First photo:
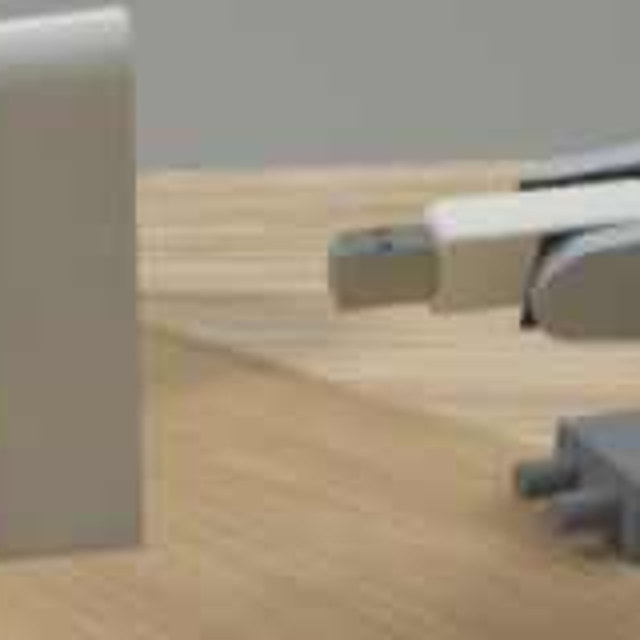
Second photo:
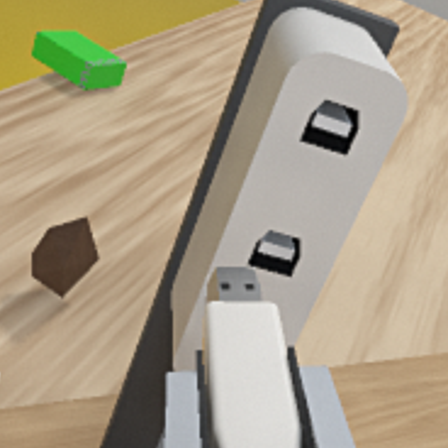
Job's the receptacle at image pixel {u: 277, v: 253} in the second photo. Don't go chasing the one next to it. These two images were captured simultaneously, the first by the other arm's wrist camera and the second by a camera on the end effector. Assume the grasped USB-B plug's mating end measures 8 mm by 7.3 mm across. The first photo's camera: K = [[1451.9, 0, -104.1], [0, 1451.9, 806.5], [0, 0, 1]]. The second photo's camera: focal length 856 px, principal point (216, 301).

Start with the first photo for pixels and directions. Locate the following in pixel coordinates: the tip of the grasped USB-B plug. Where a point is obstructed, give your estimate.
(334, 270)
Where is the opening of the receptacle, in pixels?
(132, 307)
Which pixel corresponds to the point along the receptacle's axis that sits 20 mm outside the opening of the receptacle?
(277, 291)
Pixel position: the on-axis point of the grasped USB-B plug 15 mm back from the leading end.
(453, 257)
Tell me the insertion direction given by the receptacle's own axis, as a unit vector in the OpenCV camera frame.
[-0.99, 0.07, 0.10]
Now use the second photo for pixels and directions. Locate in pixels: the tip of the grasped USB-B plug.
(233, 287)
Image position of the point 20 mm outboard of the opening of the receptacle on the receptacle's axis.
(290, 315)
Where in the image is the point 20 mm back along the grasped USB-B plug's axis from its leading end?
(243, 368)
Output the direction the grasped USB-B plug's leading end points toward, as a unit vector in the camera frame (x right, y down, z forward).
[-0.05, -0.55, 0.83]
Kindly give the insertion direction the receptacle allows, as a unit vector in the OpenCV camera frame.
[-0.05, -0.55, 0.83]
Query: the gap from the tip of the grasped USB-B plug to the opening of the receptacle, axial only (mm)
25.0
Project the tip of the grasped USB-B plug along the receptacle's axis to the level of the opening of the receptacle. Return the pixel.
(223, 210)
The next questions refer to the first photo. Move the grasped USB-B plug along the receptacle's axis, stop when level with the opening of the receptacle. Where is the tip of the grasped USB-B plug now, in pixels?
(139, 291)
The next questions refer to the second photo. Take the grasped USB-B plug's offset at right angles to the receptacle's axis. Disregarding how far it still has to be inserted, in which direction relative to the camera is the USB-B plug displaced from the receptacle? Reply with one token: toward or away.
toward
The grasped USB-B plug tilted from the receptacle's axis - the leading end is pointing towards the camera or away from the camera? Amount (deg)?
0 degrees
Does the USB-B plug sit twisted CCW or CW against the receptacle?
It sits twisted 16° CCW.
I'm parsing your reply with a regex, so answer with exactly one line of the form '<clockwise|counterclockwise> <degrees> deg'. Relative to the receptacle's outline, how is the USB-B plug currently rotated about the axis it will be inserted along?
counterclockwise 16 deg
